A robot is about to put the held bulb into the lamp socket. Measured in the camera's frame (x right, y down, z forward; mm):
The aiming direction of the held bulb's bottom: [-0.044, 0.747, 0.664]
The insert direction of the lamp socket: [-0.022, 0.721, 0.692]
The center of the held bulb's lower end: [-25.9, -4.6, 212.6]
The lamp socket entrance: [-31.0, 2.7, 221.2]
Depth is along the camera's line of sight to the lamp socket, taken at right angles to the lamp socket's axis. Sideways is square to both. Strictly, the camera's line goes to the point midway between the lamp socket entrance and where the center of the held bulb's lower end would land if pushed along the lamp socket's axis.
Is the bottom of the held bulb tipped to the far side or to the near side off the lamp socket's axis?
near side

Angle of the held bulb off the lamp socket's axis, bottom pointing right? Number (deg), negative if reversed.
-2

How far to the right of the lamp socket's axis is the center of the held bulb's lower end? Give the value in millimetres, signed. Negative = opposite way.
+5

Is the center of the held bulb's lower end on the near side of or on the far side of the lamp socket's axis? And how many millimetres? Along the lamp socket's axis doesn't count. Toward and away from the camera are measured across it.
2 mm to the near side
